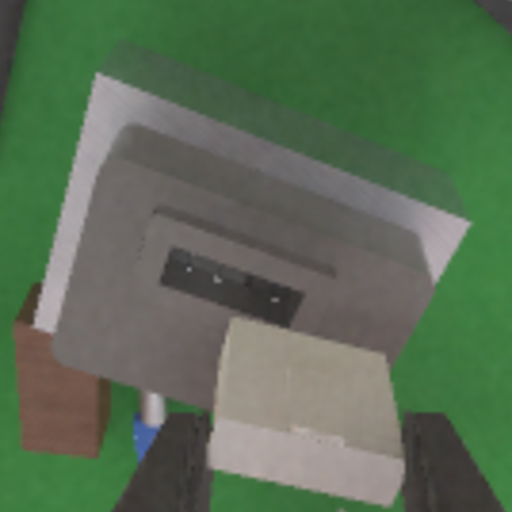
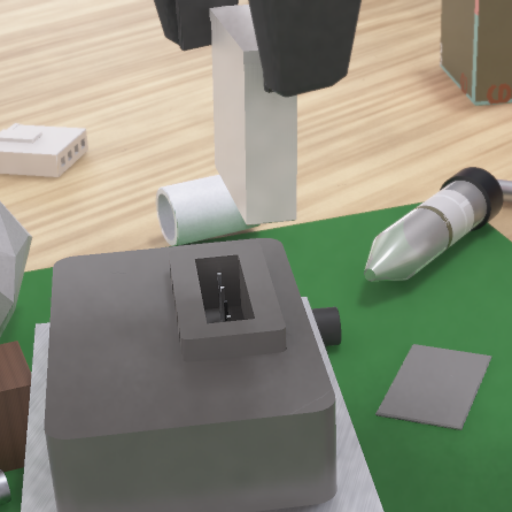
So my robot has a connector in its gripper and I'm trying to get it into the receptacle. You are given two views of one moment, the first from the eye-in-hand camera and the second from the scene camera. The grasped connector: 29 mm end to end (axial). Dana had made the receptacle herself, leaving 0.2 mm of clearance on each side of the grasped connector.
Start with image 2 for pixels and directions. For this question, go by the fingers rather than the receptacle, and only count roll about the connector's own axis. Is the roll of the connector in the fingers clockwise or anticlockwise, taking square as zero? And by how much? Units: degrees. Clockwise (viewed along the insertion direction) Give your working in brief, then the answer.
Across its leading end, its midline runs from (229, 195) to (277, 190)
Square in the fingers, that would run from (232, 197) to (274, 188)
So it's rolled about 17° clockwise
=> 17 degrees clockwise
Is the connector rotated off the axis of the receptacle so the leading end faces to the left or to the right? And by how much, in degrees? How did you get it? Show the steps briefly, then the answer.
Leading end at (253, 193)
20 mm back along its center line: (252, 81)
If it were straight, that would be at (248, 82)
The difference has a component of 4.4 px to the right
At about 5.99 px/mm, that's 4.4 / 5.99 = 0.7 mm
Its back end leans asin(0.7 / 20) = 2° that way, so its leading end points to the left
=> 2 degrees left
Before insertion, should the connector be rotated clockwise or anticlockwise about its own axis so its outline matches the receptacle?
Clockwise
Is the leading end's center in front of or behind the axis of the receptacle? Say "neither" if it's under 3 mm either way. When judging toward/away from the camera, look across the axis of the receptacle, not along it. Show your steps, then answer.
Image 2: leading end at (253, 193), receptacle at (223, 287)
Image 1: leading end at (302, 355), receptacle at (232, 288)
Let g be the gap along the axis, d the offset away from image 2's camera, and s the offset to the right in image 2
s ≈ 6.5 mm
In image 2 it looks 16.0 mm out along the axis: 0.89 g + 0.46 d - 0.01 s = 16.0
In image 1 it looks 13.3 mm across the axis (right is positive): -0.95 d + 0.32 s = 13.3
Solving: g = 24.2 mm, d = -11.8 mm
=> In front
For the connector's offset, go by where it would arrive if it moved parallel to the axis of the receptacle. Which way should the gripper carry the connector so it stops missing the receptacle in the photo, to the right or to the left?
It should carry it to the left.
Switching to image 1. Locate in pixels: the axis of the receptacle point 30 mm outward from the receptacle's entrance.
(221, 377)
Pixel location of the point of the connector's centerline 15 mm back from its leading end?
(304, 405)
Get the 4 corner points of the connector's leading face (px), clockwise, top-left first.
(232, 315), (385, 353), (368, 393), (220, 357)
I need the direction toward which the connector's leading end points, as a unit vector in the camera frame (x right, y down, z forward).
[-0.02, -0.58, 0.82]
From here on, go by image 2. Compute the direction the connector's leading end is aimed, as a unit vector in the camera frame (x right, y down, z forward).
[0.01, 0.89, 0.45]
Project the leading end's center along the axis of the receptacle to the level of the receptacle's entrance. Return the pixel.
(259, 314)
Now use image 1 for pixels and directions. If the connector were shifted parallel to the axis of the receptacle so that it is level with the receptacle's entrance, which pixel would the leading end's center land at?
(301, 286)
